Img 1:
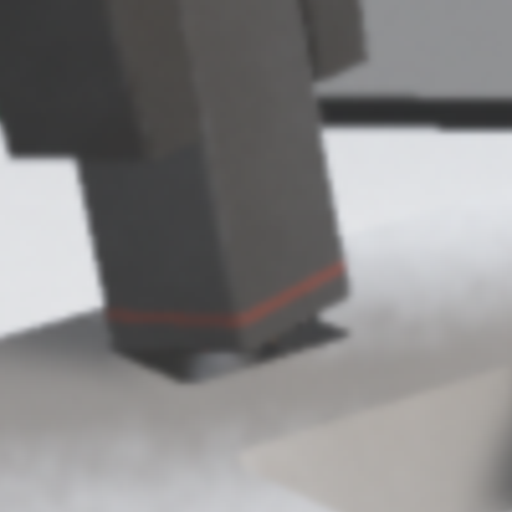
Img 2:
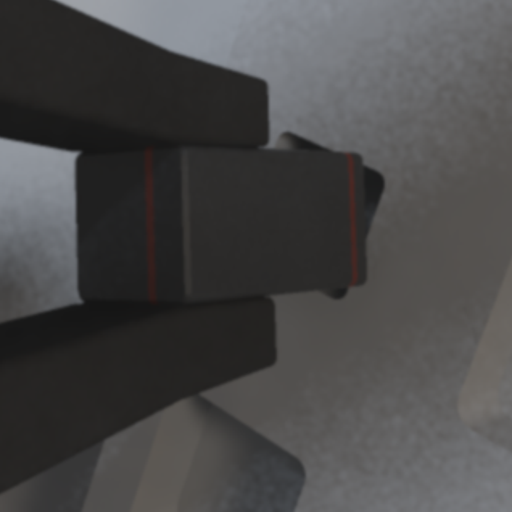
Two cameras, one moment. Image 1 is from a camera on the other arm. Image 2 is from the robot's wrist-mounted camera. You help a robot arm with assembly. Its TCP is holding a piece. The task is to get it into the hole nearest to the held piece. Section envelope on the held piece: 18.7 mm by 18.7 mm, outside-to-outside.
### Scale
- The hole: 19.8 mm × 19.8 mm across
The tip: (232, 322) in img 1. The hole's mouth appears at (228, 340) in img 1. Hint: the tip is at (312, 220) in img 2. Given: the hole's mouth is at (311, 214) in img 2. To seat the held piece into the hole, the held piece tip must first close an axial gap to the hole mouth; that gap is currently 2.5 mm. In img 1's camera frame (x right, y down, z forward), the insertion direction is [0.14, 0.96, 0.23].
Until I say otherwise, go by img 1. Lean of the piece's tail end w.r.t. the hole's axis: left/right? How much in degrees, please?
2° left

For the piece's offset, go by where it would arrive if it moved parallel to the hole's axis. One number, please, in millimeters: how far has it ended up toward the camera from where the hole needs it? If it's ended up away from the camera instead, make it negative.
+2 mm

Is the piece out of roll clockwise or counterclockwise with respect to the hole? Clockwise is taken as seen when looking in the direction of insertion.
counterclockwise

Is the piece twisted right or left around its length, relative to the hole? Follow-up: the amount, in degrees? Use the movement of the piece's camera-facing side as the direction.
24° right
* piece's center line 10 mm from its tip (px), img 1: (214, 228)
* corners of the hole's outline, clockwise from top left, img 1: (100, 346), (266, 297), (359, 334), (186, 387)
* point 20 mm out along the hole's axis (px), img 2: (229, 213)
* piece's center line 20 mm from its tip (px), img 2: (224, 223)
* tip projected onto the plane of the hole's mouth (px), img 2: (321, 220)
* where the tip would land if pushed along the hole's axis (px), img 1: (235, 345)
